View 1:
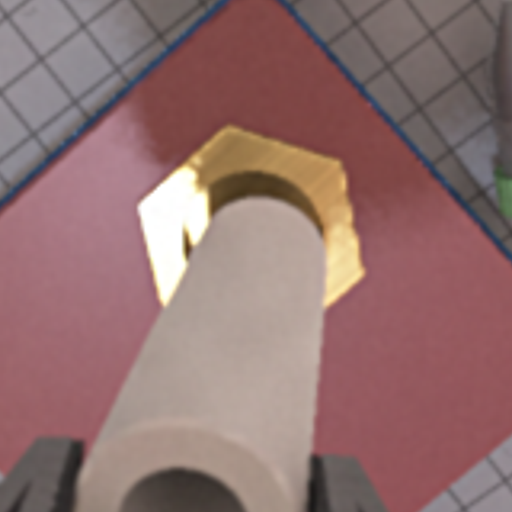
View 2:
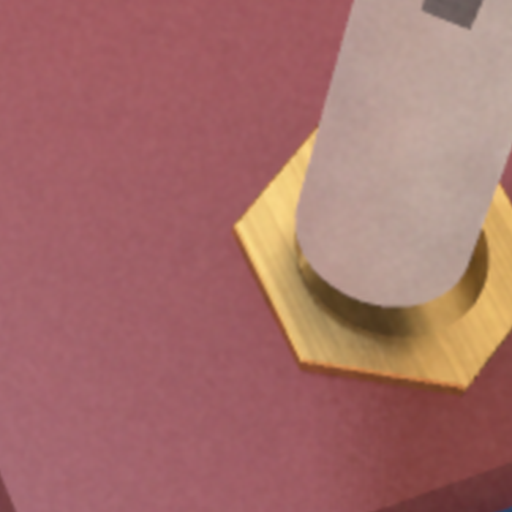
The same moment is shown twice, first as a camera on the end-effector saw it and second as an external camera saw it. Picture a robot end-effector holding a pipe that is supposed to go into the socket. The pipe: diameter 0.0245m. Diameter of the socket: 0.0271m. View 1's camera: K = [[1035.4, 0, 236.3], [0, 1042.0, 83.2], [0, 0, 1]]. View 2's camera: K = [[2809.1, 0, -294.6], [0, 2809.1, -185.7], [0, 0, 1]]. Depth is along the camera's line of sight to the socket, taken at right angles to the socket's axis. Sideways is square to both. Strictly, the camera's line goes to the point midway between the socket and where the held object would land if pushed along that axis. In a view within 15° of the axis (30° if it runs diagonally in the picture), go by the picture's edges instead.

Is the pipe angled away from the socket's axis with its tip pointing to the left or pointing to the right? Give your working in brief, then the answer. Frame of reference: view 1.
Tip at (260, 263)
50 mm back along its center line: (225, 387)
If it were straight, that would be at (269, 384)
The difference has a component of 45.0 px to the left
At about 7.46 px/mm, that's 45.0 / 7.46 = 6.0 mm
Its rear end leans asin(6.0 / 50) = 7° that way, so its tip points to the right
=> Right
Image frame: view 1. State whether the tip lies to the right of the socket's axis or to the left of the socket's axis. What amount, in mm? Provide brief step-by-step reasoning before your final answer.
Tip at (260, 263), socket at (252, 241)
Gap along the axis ≈ 6.8 mm
Pushed straight in, it lands at (259, 251)
Its miss has a component of 6.7 px to the right
Scale that way ≈ 5.32 px/mm
Offset = 6.7 / 5.32 = 1.3 mm
=> 1.3 mm right
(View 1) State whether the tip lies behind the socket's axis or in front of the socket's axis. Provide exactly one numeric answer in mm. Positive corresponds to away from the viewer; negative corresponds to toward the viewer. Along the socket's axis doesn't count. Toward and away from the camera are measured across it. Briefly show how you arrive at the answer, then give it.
View 1: tip at (260, 263), socket at (252, 241)
View 2: tip at (383, 230), socket at (392, 248)
Let g be the gap along the axis, d the offset away from view 1's camera, and s the offset to the right in view 1
s ≈ 1.3 mm
In view 1 it looks 4.0 mm out along the axis: 0.3 g + 0.95 d - 0.01 s = 4.0
In view 2 it looks 1.8 mm out along the axis: 0.46 g - 0.09 d - 0.88 s = 1.8
Solving: g = 6.8 mm, d = 2.1 mm
=> 2.1
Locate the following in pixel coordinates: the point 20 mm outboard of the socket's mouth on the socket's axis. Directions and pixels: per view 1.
(254, 277)
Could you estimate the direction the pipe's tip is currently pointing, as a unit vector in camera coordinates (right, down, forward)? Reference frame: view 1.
[0.12, -0.16, 0.98]
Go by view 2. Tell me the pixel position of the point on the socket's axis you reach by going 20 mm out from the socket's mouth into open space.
(415, 184)
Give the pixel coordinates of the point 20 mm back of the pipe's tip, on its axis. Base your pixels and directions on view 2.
(409, 150)
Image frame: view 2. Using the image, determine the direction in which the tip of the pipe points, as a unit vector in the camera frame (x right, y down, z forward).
[0.01, 0.65, 0.76]
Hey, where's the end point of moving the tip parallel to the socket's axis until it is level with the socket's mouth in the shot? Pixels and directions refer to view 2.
(375, 251)
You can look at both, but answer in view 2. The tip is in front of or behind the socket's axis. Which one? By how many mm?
1.5 mm in front
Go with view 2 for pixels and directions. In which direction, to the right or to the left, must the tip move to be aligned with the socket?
Right
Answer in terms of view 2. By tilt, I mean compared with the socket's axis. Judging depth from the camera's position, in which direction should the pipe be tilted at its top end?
Toward the camera's position
